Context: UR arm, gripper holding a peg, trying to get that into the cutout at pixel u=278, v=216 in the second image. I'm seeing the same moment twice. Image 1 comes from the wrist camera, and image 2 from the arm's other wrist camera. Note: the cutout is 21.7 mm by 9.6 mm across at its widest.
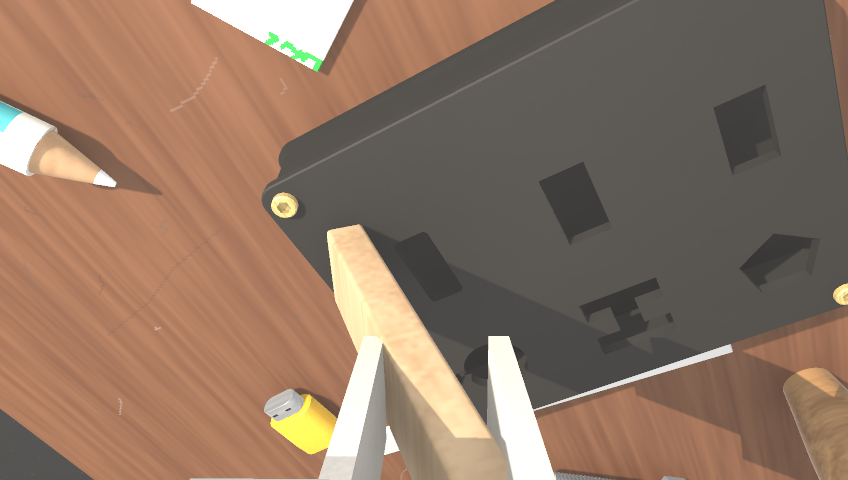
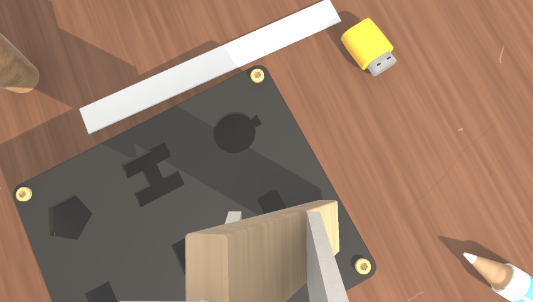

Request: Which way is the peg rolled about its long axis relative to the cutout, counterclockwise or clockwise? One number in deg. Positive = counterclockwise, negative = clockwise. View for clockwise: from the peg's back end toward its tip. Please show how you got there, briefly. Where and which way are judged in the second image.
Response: Across its tip, its midline runs from [327, 201] to [328, 250]
Matched to the cutout, that would run from [316, 204] to [339, 247]
So it's rolled about 28° clockwise
Answer: -28
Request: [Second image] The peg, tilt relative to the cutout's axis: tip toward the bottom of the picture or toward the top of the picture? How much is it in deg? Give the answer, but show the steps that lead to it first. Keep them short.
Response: Tip at [328, 225]
50 mm back along its center line: [288, 247]
If it were straight, that would be at [350, 226]
The difference has a component of 22.2 px toward the bottom of the picture
At about 3.6 px/mm, that's 22.2 / 3.6 = 6.2 mm
Its back end leans asin(6.2 / 50) = 7° that way, so its tip points toward the top of the picture
Answer: up, 7°
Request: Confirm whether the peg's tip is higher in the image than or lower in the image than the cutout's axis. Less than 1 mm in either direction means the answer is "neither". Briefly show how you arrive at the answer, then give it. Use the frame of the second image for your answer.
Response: Tip at [328, 225], cutout at [278, 216]
Gap along the axis ≈ 2.6 mm
Pushed straight in, it lands at [327, 225]
Its miss has a component of 9.4 px toward the bottom of the picture
Scale that way ≈ 2.42 px/mm
Offset = 9.4 / 2.42 = 3.9 mm
Answer: lower
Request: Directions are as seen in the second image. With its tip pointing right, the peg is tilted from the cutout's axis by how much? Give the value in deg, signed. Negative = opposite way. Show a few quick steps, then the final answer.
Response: Tip at [328, 225]
50 mm back along its center line: [288, 247]
If it were straight, that would be at [350, 226]
The difference has a component of 61.4 px left
At about 3.52 px/mm, that's 61.4 / 3.52 = 17.4 mm
Its back end leans asin(17.4 / 50) = 20° that way, so its tip points right
Answer: 20
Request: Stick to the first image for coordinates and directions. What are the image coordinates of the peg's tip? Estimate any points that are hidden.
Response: [347, 263]
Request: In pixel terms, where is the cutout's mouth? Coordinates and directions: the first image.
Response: [429, 268]
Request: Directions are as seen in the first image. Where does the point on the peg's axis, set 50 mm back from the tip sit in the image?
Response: [413, 391]
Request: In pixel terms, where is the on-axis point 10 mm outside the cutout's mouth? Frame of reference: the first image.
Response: [429, 293]
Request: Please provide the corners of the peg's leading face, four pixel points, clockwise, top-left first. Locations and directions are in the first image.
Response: [328, 231], [359, 225], [365, 292], [337, 299]
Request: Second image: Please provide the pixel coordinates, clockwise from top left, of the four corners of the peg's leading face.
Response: [318, 201], [336, 201], [338, 250], [319, 249]
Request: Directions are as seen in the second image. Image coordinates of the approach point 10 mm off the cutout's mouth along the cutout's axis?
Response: [278, 215]
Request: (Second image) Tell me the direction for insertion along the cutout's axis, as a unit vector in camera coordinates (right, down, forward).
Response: [0.03, 0.19, 0.98]
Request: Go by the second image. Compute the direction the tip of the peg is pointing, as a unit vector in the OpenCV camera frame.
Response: [0.38, 0.06, 0.92]
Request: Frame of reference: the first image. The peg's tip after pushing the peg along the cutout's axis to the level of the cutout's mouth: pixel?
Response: [348, 256]
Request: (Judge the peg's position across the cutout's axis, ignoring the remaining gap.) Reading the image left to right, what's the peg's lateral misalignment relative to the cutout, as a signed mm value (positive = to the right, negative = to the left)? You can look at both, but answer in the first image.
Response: -20.7 mm
